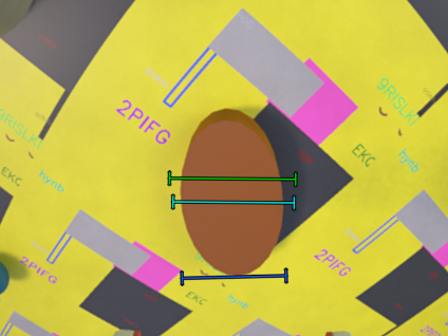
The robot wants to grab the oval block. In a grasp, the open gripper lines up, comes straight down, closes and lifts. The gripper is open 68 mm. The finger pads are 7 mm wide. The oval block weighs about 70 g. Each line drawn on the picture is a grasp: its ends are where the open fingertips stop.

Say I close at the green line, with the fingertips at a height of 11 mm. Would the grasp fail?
No
